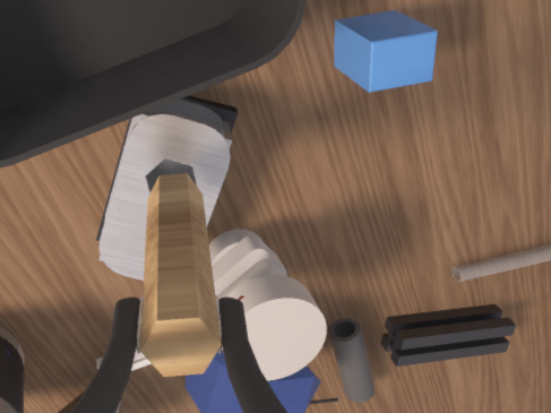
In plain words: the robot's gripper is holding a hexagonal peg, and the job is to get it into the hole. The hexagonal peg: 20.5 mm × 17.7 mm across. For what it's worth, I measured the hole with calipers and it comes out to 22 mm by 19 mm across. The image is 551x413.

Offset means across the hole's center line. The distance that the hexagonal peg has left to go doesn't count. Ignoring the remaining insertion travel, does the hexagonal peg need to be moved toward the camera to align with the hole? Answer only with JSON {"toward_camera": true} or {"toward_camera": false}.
{"toward_camera": false}
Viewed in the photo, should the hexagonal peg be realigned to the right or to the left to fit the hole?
Left
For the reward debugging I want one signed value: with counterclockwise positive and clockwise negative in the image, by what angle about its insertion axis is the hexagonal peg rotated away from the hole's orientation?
22°
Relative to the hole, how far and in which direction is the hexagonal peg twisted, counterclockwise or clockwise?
It's twisted 22° counterclockwise.
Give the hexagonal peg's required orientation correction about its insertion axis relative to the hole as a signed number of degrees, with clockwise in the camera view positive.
22°
